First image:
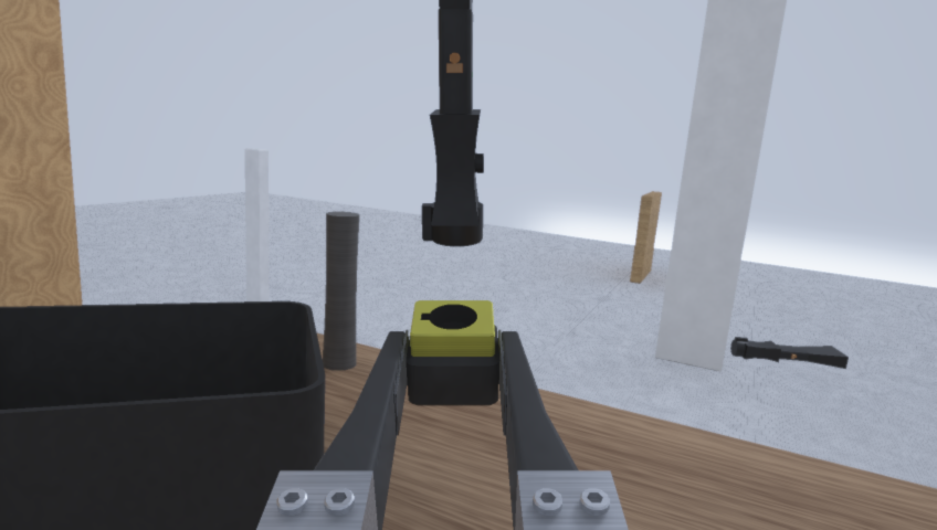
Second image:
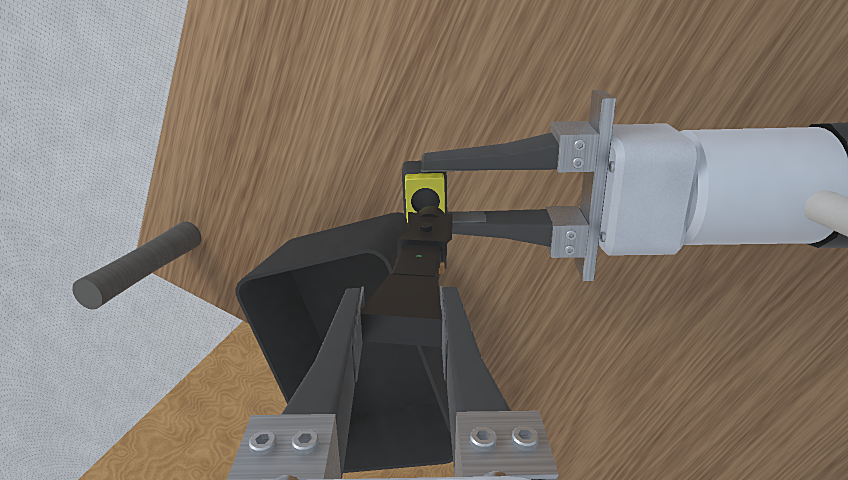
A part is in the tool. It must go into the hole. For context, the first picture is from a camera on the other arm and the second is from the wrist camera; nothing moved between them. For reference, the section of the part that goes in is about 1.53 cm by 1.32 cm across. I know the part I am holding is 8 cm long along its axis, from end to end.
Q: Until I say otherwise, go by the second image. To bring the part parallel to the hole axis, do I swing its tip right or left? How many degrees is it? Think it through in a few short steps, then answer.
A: Tip at (431, 219)
50 mm back along its center line: (415, 278)
If it were straight, that would be at (436, 279)
The difference has a component of 21.6 px left
At about 2.92 px/mm, that's 21.6 / 2.92 = 7.4 mm
Its rear end leans asin(7.4 / 50) = 9° that way, so its tip points right
Final answer: left, 9°

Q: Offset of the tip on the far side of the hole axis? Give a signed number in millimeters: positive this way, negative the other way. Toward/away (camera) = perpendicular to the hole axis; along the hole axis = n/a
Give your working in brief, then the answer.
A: The second image: tip at (431, 219), hole at (425, 201)
The first image: tip at (457, 239), hole at (453, 316)
Let g be the gap along the axis, d the offset away from the second image's camera, and s the offset to the right in the second image
s ≈ 2.2 mm
In the second image it looks 7.9 mm out along the axis: 0.38 g + 0.93 d - 0.01 s = 7.9
In the first image it looks 19.4 mm out along the axis: 0.85 g - 0.53 s = 19.4
Solving: g = 24.2 mm, d = -1.4 mm
Final answer: -1.4

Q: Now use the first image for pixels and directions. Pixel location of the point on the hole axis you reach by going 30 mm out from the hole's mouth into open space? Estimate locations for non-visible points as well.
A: (451, 215)

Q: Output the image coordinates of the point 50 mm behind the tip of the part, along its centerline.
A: (456, 29)

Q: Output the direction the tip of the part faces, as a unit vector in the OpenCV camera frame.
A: [0.00, 0.95, 0.31]

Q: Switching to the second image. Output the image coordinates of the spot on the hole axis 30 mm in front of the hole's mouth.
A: (427, 228)

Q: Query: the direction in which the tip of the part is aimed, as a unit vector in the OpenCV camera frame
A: [0.13, -0.44, 0.89]

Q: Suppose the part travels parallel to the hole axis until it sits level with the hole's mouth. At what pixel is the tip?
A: (430, 198)

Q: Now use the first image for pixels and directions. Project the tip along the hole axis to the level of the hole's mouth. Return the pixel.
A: (457, 320)
